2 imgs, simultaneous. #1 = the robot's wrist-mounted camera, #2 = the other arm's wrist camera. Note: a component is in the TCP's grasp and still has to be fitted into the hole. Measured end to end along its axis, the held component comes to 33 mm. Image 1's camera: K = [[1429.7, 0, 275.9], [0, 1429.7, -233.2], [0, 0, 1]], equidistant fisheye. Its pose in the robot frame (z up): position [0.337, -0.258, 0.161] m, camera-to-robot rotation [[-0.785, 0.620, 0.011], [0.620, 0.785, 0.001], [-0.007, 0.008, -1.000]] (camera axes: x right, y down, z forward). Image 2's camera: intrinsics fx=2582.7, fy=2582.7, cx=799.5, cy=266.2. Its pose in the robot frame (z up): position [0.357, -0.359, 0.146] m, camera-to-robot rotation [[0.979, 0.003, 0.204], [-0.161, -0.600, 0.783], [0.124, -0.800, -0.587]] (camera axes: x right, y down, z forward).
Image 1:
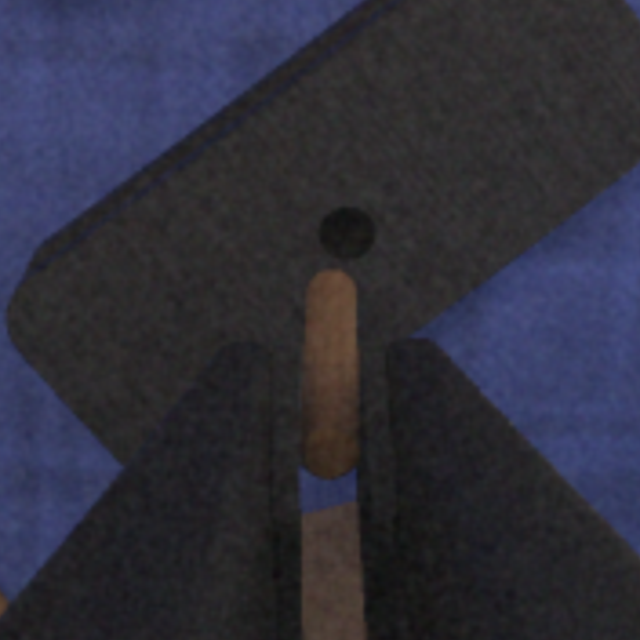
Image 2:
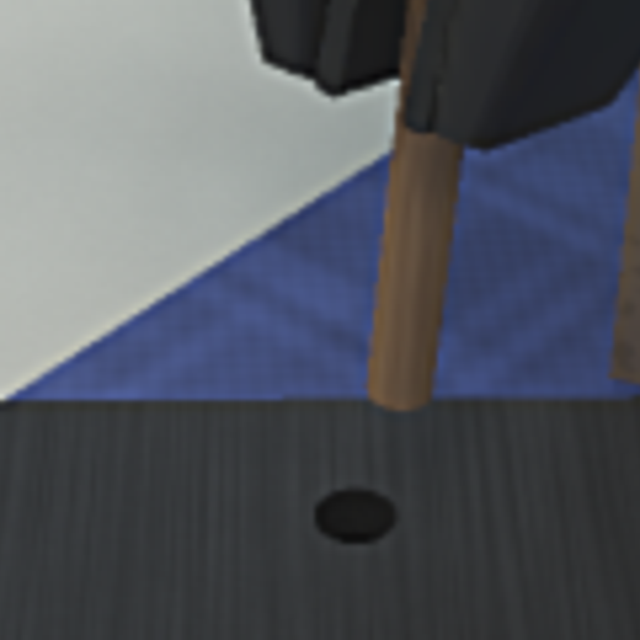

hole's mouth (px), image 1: (347, 233)
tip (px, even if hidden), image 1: (331, 289)
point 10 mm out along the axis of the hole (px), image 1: (351, 266)
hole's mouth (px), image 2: (355, 515)
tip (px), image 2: (398, 395)
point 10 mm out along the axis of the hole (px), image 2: (358, 412)
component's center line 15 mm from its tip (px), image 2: (419, 224)
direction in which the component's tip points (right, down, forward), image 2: [-0.18, 0.81, 0.56]
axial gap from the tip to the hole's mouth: 11.2 mm
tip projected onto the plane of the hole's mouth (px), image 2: (393, 511)
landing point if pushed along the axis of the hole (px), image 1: (328, 251)
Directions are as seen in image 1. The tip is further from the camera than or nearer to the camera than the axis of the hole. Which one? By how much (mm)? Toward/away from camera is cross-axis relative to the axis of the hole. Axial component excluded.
1.8 mm further
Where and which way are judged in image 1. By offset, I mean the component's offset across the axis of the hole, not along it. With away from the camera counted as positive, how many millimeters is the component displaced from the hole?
1.8 mm
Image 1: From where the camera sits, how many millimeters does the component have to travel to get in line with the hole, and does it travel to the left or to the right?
2.2 mm, to the right
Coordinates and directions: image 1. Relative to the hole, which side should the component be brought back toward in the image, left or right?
Right
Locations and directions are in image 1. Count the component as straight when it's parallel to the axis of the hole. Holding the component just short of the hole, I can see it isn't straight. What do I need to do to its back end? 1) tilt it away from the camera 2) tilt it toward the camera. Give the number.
2
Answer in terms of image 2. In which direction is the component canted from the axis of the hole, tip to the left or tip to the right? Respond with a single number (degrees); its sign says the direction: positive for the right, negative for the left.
-3
